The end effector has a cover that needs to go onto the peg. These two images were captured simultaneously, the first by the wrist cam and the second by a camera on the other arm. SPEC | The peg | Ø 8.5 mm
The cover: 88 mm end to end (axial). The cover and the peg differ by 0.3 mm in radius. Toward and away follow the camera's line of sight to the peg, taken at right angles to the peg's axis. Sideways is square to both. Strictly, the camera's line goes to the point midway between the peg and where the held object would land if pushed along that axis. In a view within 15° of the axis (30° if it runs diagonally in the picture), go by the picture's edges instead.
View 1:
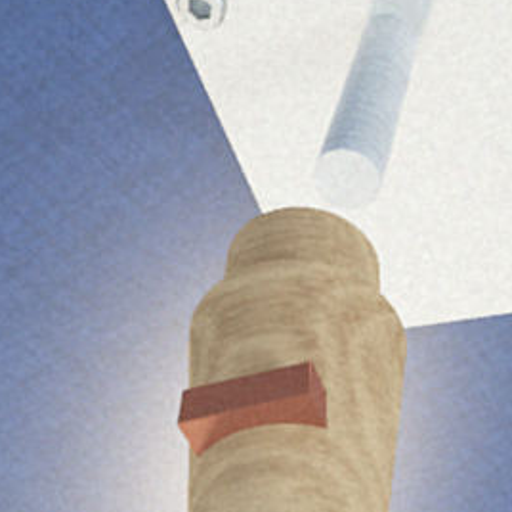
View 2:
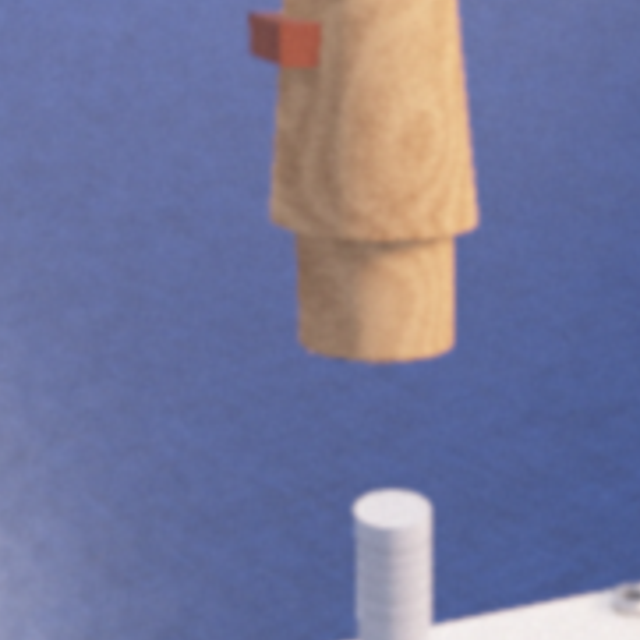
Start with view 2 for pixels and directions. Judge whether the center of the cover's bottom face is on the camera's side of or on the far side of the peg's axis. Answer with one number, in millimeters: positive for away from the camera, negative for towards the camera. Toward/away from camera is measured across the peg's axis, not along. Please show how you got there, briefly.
View 2: leading end at x=376, y=342, peg at x=393, y=509
View 1: leading end at x=304, y=268, peg at x=346, y=180
Let g be the gap along the axis, d the offset away from view 2's camera, and s the offset to the right in view 2
s ≈ -1.6 mm
In view 2 it looks 17.6 mm out along the axis: 0.88 g + 0.48 d = 17.6
In view 1 it looks -1.5 mm across the axis (right is positive): 0.97 d + 0.24 s = -1.5
Solving: g = 20.6 mm, d = -1.2 mm
=> -1.2
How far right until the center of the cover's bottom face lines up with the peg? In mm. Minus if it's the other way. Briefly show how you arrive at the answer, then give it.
Leading end at x=376, y=342, peg at x=393, y=509
Gap along the axis ≈ 20.7 mm
Pushed straight on, it lands at x=378, y=513
Its miss has a component of 14.4 px left
Scale that way ≈ 8.86 px/mm
Offset = 14.4 / 8.86 = 1.6 mm
=> +1.6
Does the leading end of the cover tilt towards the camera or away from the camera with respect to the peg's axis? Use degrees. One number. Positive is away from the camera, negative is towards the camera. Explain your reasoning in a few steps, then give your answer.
If it were straight, the cover would be seen about 67° from end-on
It's seen about 76° from end-on
Its tail end leans 76 - 67 = 9° away from the camera, so its leading end points towards the camera
=> -9
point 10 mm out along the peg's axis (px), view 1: x=332, y=226
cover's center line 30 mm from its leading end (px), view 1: x=292, y=473
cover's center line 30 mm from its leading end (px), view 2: x=370, y=44
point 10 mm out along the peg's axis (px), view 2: x=392, y=429
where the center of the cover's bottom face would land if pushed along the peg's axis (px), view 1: x=337, y=167
